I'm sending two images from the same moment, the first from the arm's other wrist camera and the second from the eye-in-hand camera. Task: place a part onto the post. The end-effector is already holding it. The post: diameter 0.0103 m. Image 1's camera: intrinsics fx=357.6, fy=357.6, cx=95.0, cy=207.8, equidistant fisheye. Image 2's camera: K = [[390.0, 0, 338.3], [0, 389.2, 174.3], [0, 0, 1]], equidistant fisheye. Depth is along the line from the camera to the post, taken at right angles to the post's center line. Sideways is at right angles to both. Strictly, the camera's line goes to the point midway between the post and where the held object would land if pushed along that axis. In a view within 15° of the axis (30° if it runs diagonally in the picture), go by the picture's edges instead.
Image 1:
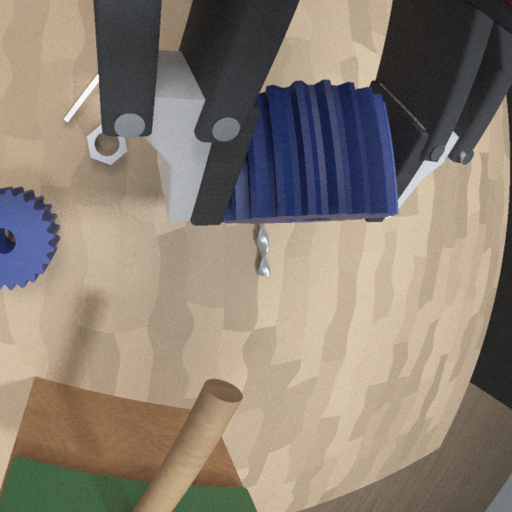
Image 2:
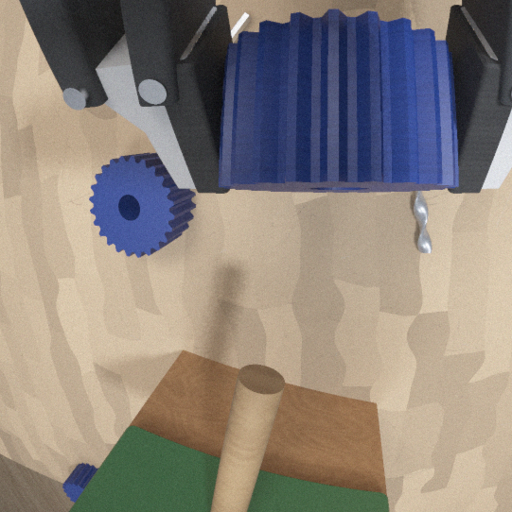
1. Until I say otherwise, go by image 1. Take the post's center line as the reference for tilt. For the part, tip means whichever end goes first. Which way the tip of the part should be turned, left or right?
It should be turned to the left.
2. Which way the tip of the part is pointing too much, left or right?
It points too much to the right.
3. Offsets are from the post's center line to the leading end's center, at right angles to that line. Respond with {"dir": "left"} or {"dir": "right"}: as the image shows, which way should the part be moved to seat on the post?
{"dir": "left"}
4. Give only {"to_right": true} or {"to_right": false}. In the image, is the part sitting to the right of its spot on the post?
{"to_right": true}
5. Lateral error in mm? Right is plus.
3.6 mm
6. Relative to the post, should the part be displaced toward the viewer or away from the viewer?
Toward the viewer
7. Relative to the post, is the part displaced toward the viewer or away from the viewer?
Away from the viewer
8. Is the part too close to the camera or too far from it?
Too far
